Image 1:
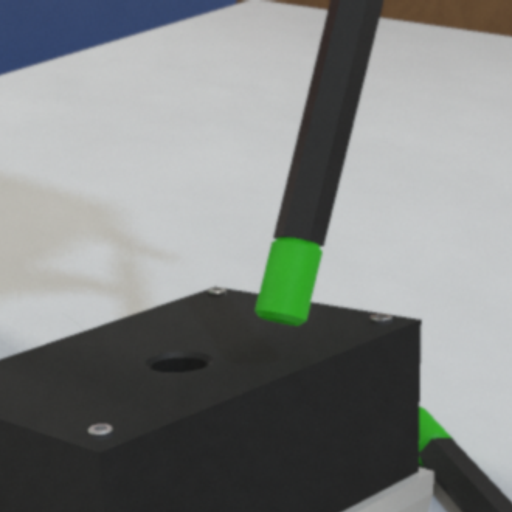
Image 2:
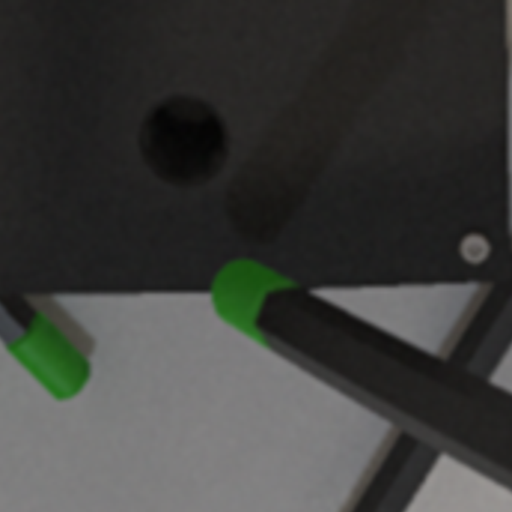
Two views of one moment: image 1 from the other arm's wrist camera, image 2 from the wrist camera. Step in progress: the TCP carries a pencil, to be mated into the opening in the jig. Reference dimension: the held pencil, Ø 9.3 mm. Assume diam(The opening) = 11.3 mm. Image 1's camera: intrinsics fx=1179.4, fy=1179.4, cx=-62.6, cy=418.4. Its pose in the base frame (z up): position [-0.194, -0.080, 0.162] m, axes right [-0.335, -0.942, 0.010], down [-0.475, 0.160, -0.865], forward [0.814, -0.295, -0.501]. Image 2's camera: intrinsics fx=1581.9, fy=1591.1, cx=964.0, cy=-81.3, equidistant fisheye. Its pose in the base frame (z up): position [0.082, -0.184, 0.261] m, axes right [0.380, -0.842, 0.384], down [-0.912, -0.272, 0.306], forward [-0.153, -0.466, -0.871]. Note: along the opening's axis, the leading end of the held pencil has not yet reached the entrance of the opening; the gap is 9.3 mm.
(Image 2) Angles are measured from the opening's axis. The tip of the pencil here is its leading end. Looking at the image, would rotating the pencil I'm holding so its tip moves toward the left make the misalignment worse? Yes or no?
Yes
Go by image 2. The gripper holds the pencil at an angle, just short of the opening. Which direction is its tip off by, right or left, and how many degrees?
Left, 25 degrees
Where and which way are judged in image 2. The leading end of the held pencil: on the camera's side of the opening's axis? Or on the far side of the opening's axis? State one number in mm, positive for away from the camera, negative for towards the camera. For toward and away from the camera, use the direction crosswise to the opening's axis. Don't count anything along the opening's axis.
16.6
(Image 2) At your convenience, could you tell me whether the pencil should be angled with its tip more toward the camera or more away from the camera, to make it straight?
Toward
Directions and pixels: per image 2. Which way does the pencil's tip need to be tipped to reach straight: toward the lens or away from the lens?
Toward the lens, by 9°.
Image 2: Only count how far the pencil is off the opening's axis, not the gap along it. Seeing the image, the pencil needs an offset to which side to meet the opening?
The left
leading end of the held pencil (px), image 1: (279, 321)
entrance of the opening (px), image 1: (178, 361)
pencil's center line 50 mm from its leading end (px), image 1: (344, 52)
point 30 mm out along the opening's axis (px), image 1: (170, 209)
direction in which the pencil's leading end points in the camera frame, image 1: [-0.22, 0.97, 0.05]
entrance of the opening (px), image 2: (184, 140)
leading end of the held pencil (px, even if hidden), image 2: (239, 291)
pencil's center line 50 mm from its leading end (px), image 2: (422, 394)
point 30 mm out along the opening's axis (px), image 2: (167, 197)
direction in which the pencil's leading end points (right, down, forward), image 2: [-0.76, -0.04, 0.64]
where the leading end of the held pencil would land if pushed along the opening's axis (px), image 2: (241, 270)
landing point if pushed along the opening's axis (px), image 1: (280, 369)
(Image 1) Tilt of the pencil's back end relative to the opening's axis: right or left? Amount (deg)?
right, 15 degrees
